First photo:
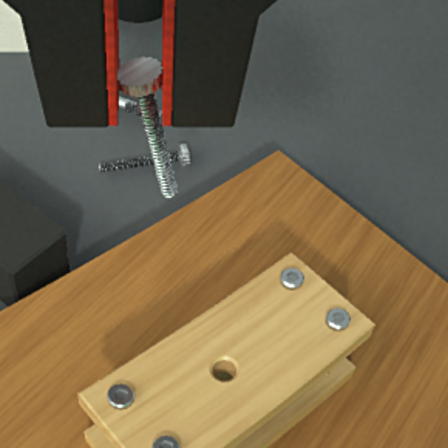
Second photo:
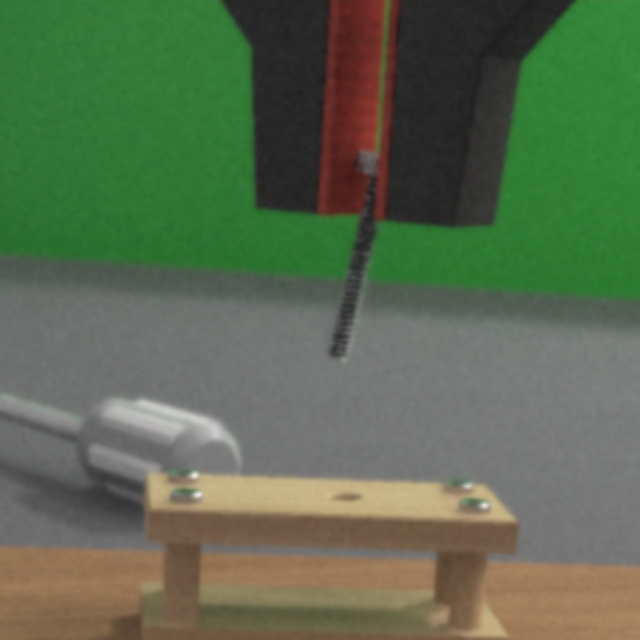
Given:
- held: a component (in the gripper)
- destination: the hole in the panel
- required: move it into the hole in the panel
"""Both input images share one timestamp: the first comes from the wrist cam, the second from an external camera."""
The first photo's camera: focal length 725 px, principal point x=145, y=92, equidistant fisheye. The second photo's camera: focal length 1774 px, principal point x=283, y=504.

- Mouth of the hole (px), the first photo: x=224, y=369
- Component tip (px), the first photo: x=169, y=191
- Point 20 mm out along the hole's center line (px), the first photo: x=235, y=308
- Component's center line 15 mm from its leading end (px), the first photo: x=153, y=129
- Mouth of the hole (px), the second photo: x=344, y=496
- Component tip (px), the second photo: x=336, y=358
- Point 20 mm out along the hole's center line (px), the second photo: x=352, y=362
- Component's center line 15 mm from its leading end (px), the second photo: x=362, y=247
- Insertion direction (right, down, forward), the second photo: [-0.06, 0.97, 0.22]
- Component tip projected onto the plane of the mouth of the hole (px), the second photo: x=325, y=533
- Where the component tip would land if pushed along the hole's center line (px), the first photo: x=166, y=273

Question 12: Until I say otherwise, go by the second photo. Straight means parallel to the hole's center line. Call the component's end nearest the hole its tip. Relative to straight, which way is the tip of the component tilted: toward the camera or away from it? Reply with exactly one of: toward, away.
away

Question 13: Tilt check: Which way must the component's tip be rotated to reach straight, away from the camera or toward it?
The tip must be rotated 5.8° toward the camera.

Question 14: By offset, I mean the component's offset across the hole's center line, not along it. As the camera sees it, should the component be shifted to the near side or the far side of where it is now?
the far side

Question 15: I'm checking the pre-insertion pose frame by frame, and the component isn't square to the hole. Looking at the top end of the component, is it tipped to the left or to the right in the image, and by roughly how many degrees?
To the right, about 9.5°

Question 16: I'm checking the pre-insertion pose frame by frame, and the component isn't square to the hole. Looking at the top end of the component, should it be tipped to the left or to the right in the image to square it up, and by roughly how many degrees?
To the left, about 9.5°
